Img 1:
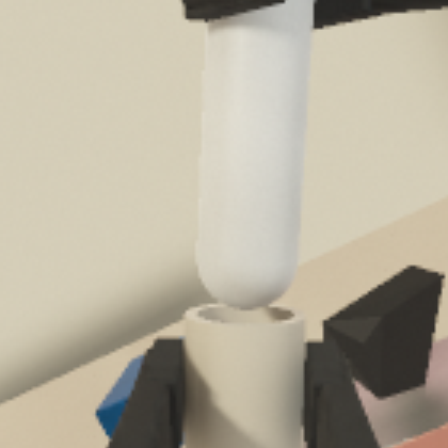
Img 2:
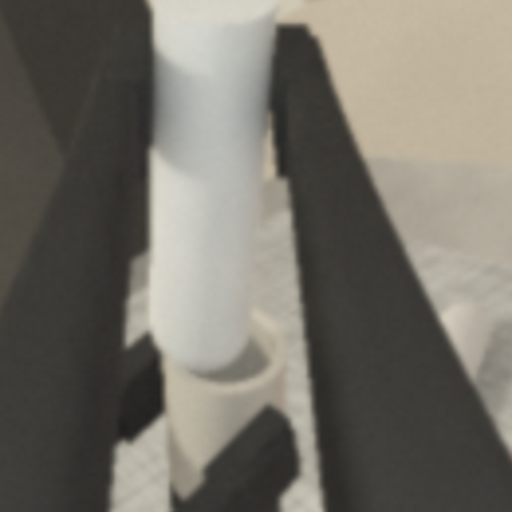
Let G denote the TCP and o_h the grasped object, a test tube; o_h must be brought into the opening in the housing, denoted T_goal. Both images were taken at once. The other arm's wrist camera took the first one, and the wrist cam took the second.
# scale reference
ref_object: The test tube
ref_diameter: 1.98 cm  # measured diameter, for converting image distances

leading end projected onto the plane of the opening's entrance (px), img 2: (199, 364)
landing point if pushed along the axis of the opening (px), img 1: (244, 321)
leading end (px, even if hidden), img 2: (199, 355)
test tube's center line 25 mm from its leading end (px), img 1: (251, 180)
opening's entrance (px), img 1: (245, 313)
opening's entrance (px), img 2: (224, 346)
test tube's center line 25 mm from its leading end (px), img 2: (203, 258)

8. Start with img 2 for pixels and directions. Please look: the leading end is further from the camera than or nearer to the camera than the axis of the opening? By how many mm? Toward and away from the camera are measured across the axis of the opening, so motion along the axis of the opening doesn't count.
5 mm nearer

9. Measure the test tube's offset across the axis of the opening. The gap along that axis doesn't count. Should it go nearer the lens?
No
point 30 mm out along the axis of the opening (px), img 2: (224, 230)
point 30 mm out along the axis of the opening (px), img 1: (247, 166)
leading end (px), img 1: (245, 308)

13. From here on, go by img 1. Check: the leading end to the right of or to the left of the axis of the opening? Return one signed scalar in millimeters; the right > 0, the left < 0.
0
